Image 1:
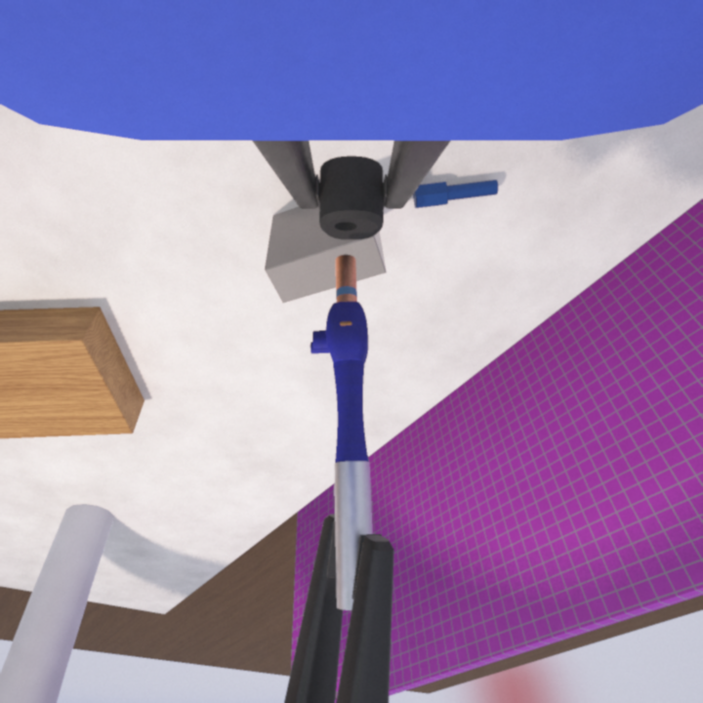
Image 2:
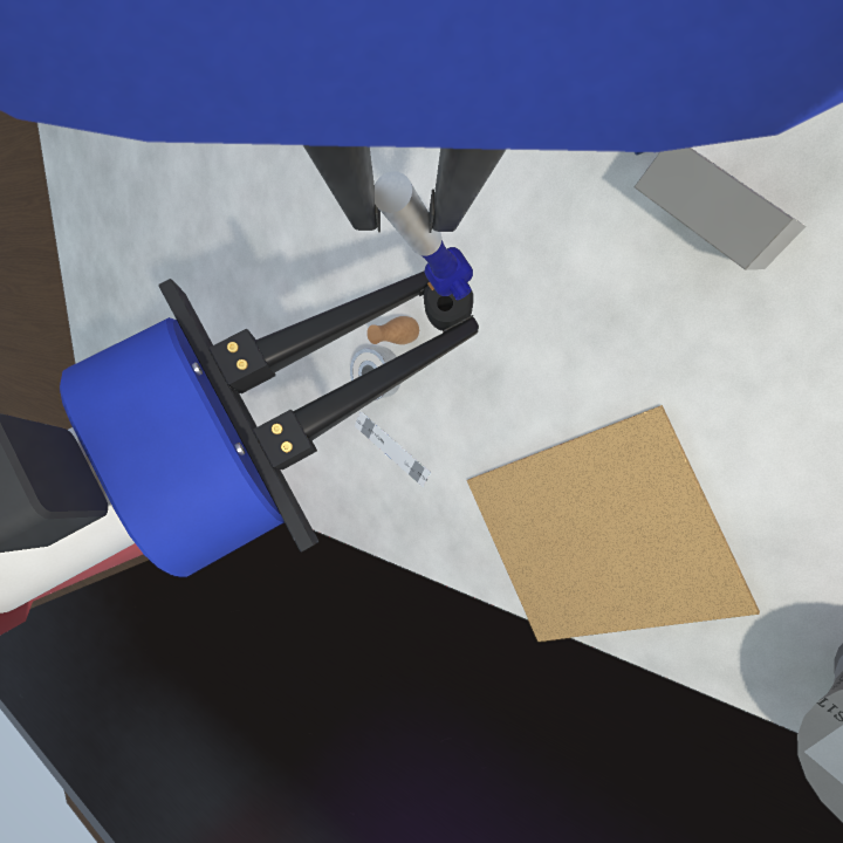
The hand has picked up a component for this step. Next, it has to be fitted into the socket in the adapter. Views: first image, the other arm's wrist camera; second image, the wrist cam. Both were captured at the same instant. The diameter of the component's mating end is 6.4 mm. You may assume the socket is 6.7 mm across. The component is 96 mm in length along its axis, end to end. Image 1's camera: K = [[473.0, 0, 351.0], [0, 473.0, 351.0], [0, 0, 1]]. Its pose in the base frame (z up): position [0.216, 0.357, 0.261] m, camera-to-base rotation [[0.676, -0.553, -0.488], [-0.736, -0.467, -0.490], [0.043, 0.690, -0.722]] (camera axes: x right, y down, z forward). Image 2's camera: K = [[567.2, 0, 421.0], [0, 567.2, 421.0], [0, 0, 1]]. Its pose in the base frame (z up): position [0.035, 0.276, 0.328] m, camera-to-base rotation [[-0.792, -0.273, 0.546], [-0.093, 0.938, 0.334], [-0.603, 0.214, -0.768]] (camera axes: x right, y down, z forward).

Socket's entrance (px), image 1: (345, 226)
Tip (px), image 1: (345, 259)
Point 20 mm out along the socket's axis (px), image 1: (345, 292)
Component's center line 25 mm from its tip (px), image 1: (347, 335)
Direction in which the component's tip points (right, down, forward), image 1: [-0.03, -0.95, 0.32]
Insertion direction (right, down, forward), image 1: [0.00, -0.99, 0.13]
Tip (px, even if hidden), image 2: (460, 288)
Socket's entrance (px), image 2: (445, 303)
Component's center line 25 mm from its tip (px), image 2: (449, 272)
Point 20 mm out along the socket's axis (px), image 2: (444, 288)
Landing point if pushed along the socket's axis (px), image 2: (460, 294)
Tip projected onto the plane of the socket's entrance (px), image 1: (345, 235)

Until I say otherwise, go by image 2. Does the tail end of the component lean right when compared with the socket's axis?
No

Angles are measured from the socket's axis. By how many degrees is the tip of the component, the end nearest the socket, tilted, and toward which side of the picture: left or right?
10.6° to the right

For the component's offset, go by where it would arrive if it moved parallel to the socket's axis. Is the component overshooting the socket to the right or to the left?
right

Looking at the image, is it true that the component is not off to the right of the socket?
No

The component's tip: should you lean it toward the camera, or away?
toward

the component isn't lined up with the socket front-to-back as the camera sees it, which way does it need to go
forward, toward the camera

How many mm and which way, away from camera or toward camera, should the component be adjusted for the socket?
4 mm toward the camera.
